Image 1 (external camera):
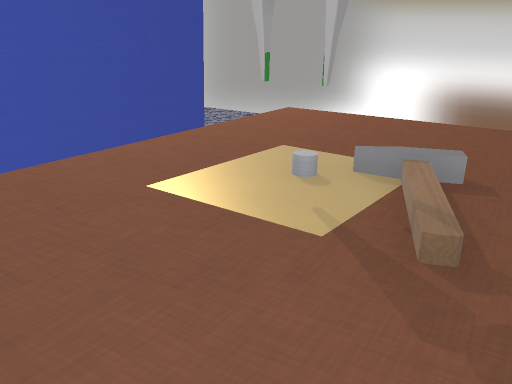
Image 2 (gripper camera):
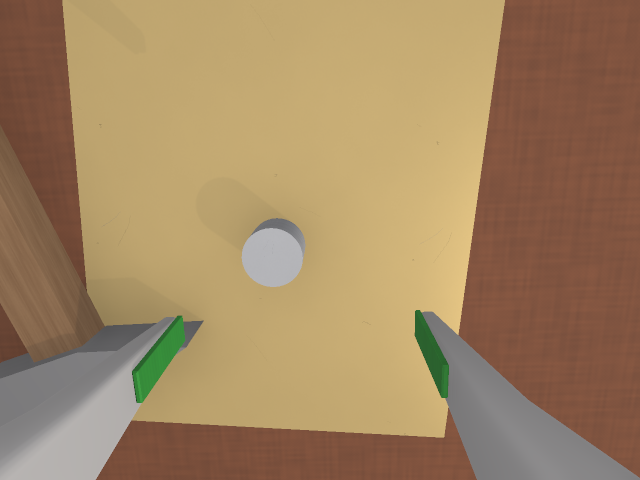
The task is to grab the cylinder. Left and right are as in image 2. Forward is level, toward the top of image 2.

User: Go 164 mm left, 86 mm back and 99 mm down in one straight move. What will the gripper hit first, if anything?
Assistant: The hammer
